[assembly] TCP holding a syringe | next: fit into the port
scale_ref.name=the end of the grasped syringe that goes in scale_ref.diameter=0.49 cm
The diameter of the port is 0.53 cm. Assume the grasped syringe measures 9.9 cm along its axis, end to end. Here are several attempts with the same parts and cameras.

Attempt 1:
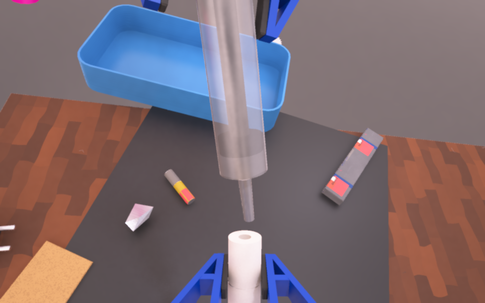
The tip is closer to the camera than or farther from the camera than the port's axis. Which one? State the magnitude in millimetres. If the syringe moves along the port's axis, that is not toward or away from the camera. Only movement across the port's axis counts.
3.6 mm closer
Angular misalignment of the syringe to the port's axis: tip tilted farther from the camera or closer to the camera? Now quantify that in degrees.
10° farther
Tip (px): (249, 219)
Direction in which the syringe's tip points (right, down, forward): [0.11, 0.95, 0.31]

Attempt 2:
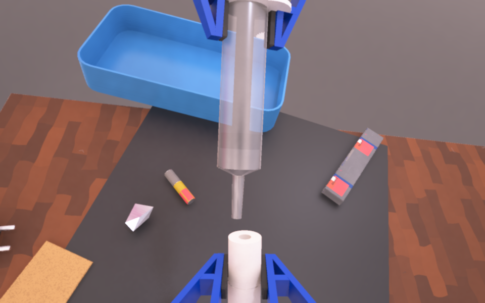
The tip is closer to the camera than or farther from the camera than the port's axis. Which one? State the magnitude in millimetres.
1.9 mm farther
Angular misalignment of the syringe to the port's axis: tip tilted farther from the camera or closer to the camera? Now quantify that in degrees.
5° closer
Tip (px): (236, 217)
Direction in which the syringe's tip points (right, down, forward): [-0.05, 1.00, 0.05]

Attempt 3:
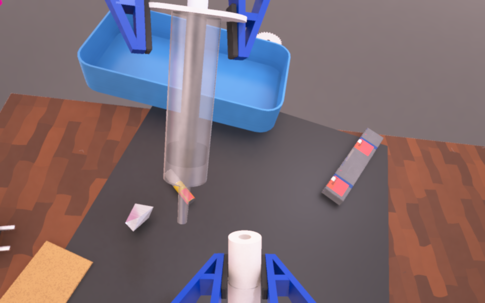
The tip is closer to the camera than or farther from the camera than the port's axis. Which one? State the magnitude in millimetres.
12.0 mm farther
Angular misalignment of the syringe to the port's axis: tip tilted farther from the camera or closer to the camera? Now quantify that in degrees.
10° farther
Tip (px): (182, 221)
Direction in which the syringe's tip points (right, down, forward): [-0.12, 0.95, 0.30]

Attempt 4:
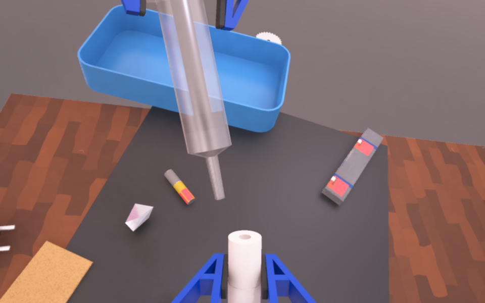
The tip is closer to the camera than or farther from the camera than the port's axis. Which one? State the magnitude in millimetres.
2.7 mm farther
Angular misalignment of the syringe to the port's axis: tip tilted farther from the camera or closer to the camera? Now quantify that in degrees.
2° closer
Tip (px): (219, 198)
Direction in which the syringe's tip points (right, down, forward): [0.19, 0.98, 0.10]

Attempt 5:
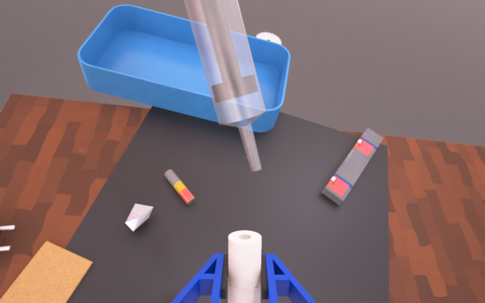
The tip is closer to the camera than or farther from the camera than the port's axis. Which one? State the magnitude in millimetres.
3.6 mm closer
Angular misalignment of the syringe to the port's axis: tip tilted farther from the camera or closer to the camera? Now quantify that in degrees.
5° farther
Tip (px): (256, 169)
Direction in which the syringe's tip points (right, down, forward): [0.26, 0.94, 0.21]

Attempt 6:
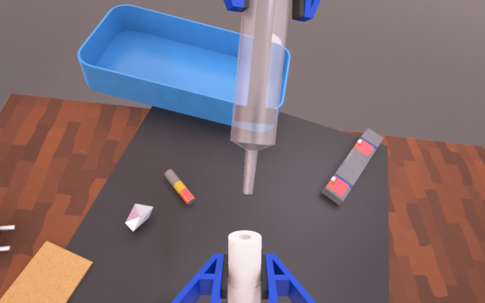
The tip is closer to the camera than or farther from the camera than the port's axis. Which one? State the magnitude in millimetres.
1.6 mm farther
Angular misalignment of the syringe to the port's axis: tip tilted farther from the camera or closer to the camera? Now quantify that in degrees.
3° closer
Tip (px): (247, 193)
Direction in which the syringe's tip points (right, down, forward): [-0.09, 0.99, 0.09]

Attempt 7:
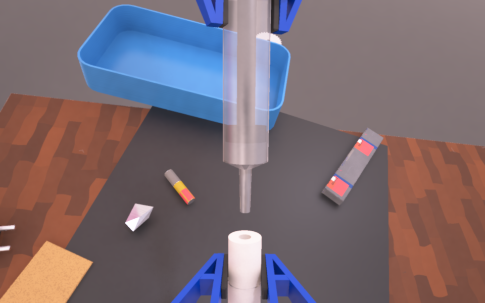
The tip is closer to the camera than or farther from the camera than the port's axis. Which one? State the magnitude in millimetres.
0.0 mm
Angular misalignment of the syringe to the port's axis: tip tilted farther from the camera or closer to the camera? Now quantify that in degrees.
0°
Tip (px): (245, 211)
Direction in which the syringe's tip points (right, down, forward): [-0.01, 0.99, 0.13]

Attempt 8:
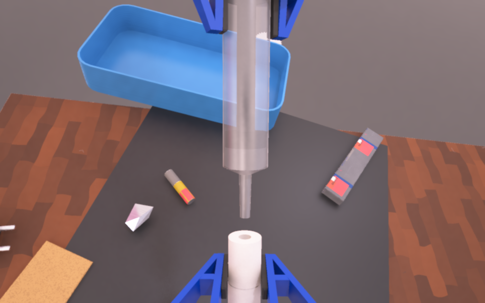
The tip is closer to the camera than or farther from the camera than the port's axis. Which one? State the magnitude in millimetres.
0.0 mm
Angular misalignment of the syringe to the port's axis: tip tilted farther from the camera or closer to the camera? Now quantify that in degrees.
0°
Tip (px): (245, 216)
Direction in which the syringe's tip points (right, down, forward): [-0.01, 0.99, 0.13]
